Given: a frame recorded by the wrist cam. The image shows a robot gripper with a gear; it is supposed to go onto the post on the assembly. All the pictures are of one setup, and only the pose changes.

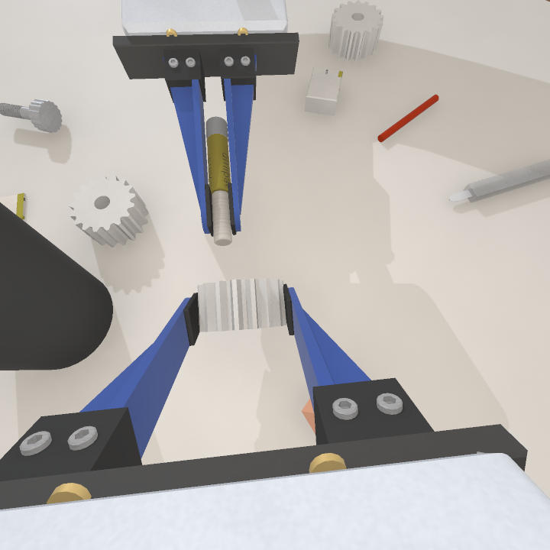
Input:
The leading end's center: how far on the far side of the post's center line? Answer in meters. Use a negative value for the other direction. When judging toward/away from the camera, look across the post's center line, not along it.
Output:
-0.002
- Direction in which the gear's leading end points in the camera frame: [-0.07, -0.99, 0.13]

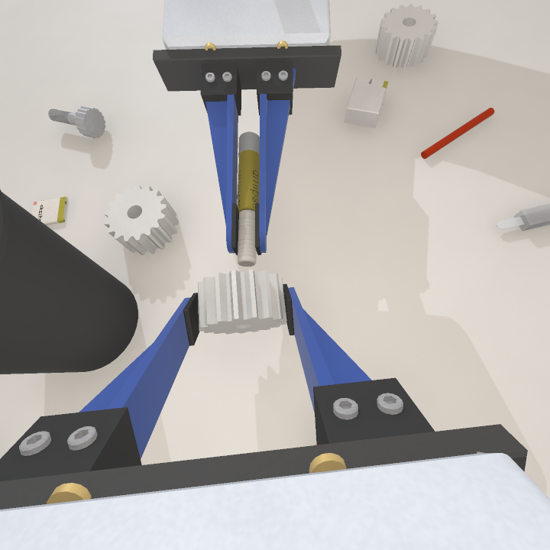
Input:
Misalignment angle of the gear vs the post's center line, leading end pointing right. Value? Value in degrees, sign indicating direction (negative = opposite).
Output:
-6
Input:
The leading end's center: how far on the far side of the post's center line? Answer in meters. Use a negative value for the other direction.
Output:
0.000
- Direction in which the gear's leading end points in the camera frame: [-0.10, -0.94, 0.31]

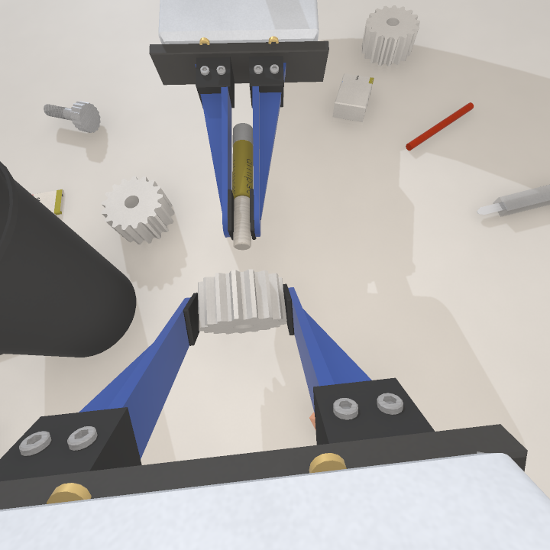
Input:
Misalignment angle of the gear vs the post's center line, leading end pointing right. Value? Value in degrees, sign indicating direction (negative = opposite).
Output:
-4
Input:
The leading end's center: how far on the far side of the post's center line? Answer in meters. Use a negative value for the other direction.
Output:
-0.004
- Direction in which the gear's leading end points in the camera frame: [-0.10, -0.94, 0.31]

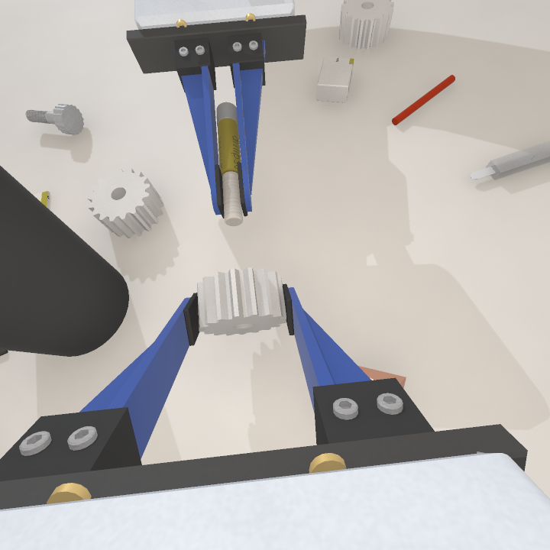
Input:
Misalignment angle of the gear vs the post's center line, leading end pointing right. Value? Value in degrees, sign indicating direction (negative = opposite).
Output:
-2
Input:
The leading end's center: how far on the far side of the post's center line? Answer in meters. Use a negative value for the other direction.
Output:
0.006
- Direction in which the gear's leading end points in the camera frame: [-0.13, -0.93, 0.35]

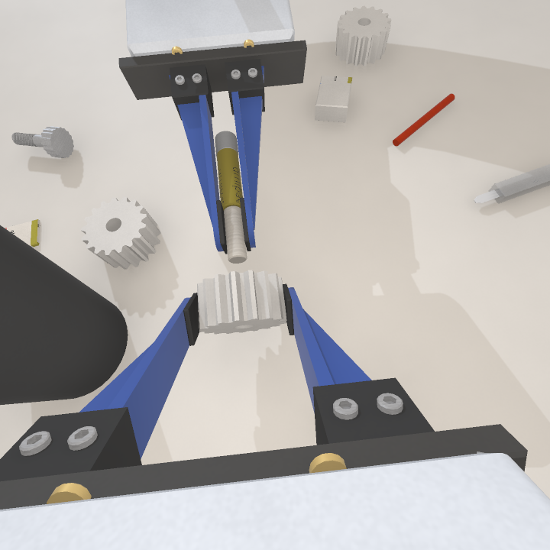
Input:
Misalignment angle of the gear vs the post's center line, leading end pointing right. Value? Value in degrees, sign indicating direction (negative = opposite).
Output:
0
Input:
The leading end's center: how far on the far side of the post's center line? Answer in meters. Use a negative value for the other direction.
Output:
0.004
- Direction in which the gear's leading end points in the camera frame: [-0.12, -0.95, 0.29]

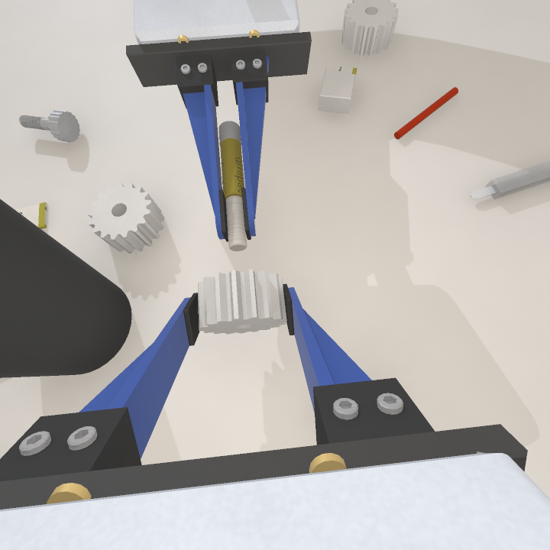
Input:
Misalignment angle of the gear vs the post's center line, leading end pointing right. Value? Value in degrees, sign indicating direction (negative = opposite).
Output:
0
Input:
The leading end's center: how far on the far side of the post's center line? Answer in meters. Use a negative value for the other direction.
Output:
0.000
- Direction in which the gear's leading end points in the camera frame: [-0.10, -0.94, 0.31]

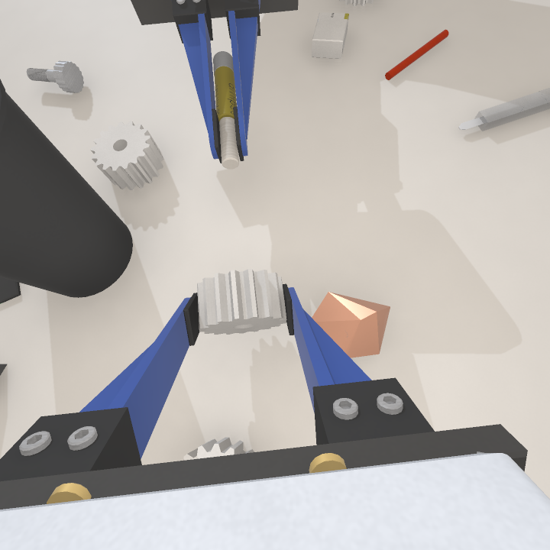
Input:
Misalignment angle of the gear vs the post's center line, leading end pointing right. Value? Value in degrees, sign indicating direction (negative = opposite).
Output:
-1
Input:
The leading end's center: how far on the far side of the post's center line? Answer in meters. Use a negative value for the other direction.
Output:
0.005
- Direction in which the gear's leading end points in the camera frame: [-0.13, -0.94, 0.31]

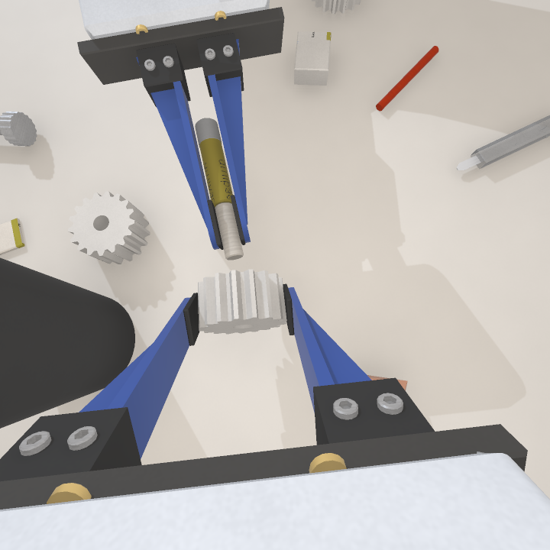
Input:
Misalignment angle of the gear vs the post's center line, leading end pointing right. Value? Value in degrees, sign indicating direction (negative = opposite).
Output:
8
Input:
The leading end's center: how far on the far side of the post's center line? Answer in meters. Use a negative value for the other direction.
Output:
-0.002
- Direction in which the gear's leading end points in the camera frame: [-0.10, -0.94, 0.31]
